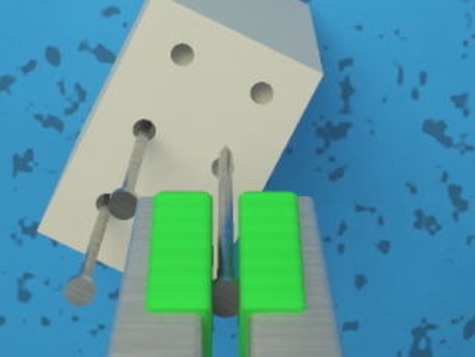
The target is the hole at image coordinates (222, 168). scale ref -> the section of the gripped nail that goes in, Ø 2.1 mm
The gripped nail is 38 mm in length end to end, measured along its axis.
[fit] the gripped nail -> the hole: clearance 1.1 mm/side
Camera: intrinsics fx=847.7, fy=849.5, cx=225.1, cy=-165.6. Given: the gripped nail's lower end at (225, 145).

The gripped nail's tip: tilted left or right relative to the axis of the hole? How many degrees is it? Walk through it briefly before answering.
Tip at (225, 145)
30 mm back along its center line: (225, 259)
If it were straight, that would be at (217, 258)
The difference has a component of 7.8 px right
At about 7.86 px/mm, that's 7.8 / 7.86 = 1.0 mm
Its rear end leans asin(1.0 / 30) = 2° that way, so its tip points left
Final answer: Left, 2°
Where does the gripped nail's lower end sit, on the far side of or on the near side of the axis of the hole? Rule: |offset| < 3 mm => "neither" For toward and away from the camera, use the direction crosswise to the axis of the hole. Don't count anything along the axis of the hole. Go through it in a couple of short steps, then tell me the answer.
Tip at (225, 145), hole at (222, 168)
Gap along the axis ≈ 14.7 mm
Pushed straight in, it lands at (228, 106)
Its miss has a component of 61.8 px to the near side
Scale that way ≈ 5.29 px/mm
Offset = 61.8 / 5.29 = 11.7 mm
Final answer: Near side
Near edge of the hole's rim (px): (223, 157)
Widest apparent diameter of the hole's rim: 23 px
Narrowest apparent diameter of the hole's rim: 22 px
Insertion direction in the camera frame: [0.03, -0.11, 0.99]
